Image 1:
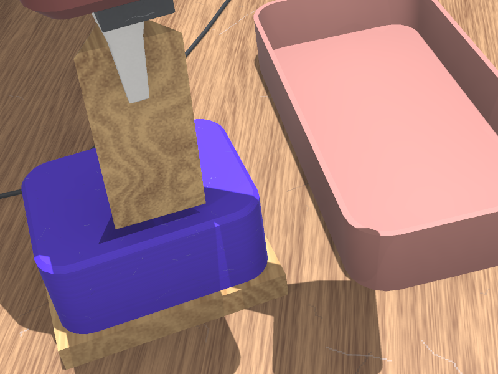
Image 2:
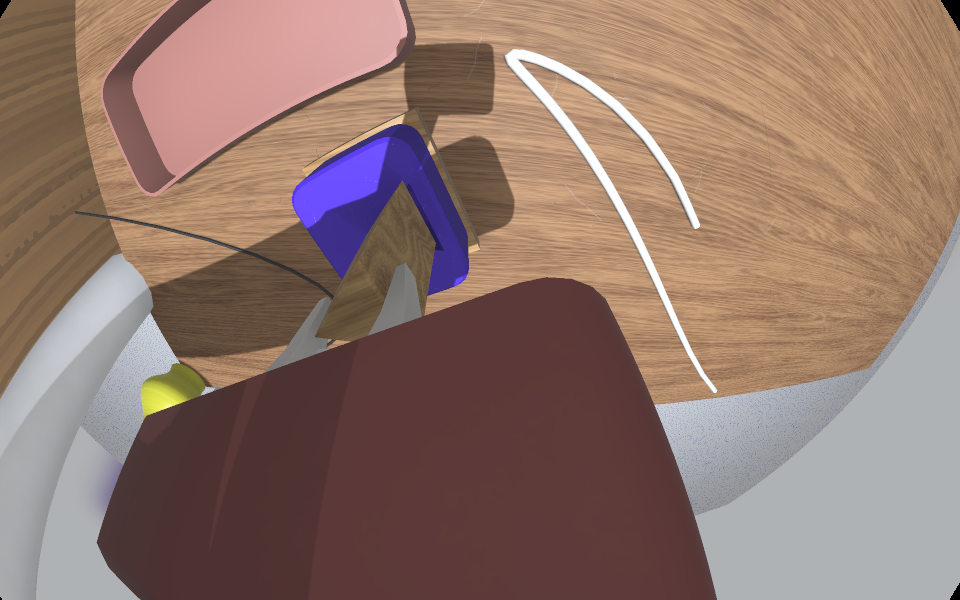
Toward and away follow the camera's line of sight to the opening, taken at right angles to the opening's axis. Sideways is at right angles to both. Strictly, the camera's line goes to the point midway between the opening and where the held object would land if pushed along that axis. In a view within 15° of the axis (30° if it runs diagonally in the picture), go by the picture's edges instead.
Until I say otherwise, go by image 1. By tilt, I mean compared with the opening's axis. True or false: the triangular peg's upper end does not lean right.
false

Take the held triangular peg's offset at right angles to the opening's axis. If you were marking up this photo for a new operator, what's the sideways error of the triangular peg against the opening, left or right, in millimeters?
Right, 5 mm

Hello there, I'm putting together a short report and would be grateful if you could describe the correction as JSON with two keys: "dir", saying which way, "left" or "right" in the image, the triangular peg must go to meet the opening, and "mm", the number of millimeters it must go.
{"dir": "left", "mm": 5}
